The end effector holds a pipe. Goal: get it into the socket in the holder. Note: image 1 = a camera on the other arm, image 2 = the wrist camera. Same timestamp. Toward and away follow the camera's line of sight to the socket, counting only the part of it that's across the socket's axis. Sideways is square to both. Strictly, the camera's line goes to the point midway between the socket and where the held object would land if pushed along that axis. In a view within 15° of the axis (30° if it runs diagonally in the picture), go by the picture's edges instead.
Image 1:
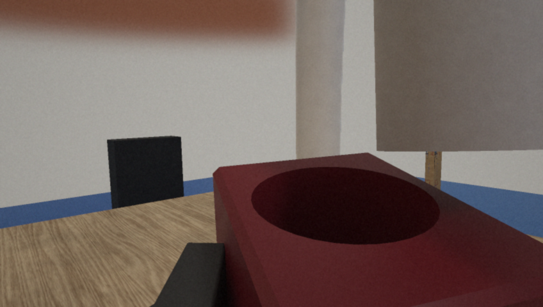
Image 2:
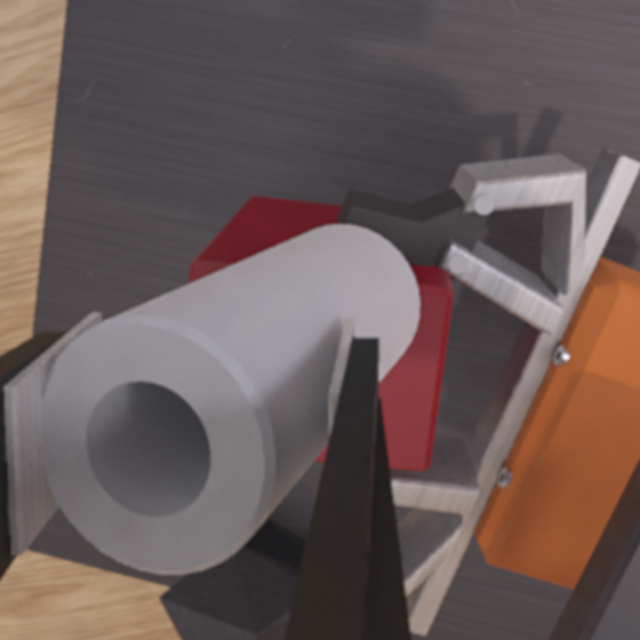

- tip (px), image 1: (468,148)
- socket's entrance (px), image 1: (341,196)
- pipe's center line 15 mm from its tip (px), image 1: (466,64)
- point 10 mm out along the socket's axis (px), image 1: (343,146)
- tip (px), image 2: (344,301)
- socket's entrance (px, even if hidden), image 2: (300,370)
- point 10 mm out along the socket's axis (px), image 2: (294,391)
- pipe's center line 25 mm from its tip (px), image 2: (295,337)
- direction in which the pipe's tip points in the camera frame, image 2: [0.23, -0.08, 0.97]
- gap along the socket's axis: 9.9 mm
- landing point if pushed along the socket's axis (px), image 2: (347,285)
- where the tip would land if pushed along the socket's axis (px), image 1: (459,200)
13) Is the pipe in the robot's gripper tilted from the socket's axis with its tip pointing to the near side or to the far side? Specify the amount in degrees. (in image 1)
14° to the near side
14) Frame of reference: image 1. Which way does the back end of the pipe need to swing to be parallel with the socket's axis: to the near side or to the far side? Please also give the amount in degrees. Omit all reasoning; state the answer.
14° to the near side
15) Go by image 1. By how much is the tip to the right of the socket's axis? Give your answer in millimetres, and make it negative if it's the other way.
+21.0
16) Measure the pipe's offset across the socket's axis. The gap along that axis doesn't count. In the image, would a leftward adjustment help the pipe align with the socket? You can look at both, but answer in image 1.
Yes
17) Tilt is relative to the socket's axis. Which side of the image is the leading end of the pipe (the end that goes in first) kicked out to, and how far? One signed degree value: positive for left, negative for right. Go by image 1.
-7°
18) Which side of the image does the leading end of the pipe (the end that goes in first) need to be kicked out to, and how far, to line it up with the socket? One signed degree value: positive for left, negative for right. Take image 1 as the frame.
7°
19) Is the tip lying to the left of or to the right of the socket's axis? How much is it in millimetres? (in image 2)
5.1 mm right
